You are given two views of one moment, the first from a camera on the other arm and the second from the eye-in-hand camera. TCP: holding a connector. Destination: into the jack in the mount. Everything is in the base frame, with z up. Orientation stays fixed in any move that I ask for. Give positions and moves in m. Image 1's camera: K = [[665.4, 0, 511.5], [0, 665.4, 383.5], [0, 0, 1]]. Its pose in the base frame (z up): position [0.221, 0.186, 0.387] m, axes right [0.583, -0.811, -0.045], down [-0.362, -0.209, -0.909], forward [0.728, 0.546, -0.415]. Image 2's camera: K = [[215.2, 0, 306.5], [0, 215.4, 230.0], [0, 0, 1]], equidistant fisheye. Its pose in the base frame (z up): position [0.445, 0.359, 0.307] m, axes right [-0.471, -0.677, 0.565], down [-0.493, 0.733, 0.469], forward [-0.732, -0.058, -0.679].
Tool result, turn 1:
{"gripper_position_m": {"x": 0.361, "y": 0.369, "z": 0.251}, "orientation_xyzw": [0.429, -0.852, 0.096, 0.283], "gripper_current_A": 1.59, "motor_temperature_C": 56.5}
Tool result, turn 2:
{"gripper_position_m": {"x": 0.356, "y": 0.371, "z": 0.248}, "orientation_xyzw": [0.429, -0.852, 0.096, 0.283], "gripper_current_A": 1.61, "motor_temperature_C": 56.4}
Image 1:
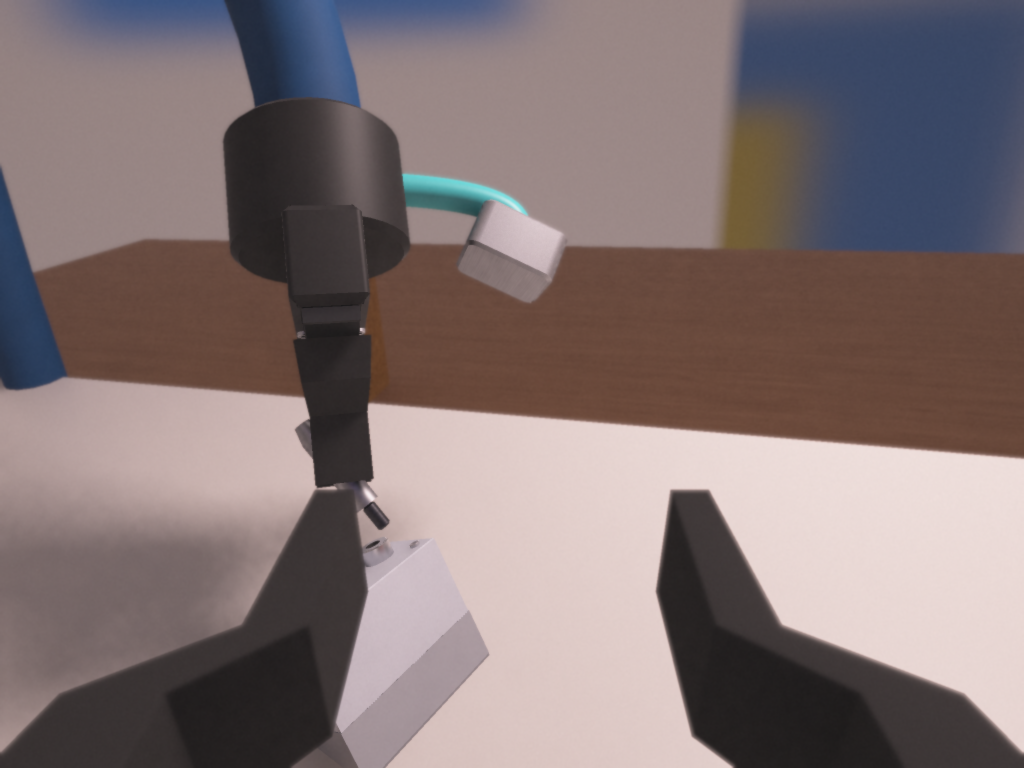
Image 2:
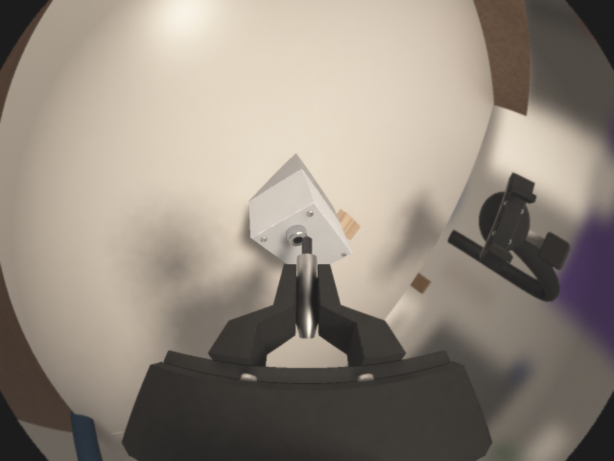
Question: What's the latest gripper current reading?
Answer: 1.61 A
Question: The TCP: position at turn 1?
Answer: {"x": 0.361, "y": 0.369, "z": 0.251}
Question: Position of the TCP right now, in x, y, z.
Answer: {"x": 0.356, "y": 0.371, "z": 0.248}
